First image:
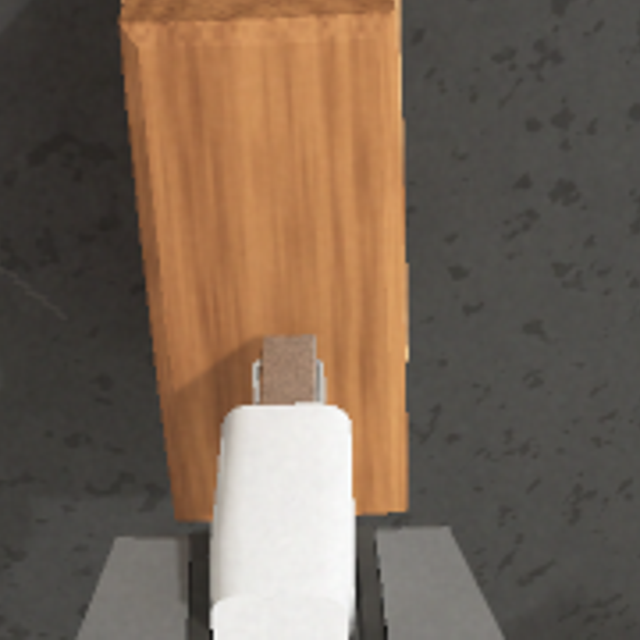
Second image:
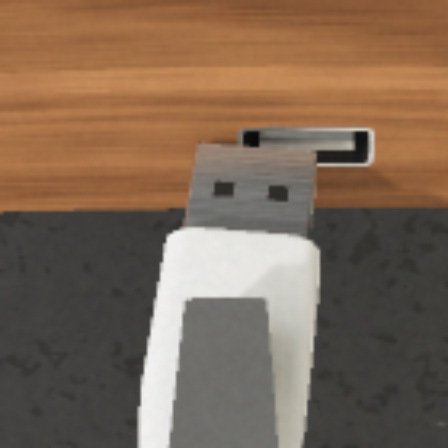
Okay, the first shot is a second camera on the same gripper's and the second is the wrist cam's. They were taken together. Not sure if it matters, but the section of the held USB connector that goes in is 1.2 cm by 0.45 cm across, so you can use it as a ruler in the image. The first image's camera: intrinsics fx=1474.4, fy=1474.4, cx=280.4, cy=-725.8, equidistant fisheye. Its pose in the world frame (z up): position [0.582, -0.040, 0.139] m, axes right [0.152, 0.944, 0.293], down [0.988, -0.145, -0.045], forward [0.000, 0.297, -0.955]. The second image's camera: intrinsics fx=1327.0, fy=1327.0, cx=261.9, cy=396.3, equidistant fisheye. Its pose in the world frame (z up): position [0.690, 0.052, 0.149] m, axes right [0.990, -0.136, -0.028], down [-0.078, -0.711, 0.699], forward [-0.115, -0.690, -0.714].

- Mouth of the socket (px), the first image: (290, 411)
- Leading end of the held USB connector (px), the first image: (291, 386)
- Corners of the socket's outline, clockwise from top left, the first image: (257, 363), (317, 360), (322, 457), (265, 459)
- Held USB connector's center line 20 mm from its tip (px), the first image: (286, 527)
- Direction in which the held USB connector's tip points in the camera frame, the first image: [0.02, 0.12, 0.99]
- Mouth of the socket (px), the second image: (306, 147)
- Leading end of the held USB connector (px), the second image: (257, 159)
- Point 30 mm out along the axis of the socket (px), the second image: (306, 406)
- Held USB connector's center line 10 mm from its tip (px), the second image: (246, 240)
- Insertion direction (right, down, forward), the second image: [0.02, -0.87, 0.49]
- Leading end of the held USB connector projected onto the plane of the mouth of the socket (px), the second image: (258, 146)
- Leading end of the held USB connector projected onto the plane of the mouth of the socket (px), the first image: (290, 374)
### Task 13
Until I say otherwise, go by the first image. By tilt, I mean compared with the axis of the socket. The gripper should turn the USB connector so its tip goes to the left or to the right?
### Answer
So the tip goes to the left.
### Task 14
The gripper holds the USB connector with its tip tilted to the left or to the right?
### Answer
The tip is tilted to the right.
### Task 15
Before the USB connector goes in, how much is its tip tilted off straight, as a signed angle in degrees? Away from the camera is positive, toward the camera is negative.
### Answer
+5°
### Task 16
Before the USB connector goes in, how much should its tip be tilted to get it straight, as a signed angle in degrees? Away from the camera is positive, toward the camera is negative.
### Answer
-5°
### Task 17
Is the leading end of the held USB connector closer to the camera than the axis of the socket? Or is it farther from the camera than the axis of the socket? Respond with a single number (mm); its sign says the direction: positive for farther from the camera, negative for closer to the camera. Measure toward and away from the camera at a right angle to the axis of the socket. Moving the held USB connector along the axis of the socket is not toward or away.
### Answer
-4.9
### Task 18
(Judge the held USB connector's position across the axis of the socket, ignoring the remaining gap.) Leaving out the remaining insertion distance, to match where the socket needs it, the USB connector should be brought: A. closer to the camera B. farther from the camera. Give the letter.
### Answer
B
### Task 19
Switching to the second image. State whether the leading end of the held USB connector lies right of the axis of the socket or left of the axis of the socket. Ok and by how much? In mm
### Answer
4.9 mm left
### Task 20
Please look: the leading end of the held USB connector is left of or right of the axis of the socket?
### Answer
Left
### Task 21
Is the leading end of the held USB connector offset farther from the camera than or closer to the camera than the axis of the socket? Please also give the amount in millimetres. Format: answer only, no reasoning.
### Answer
0.1 mm closer
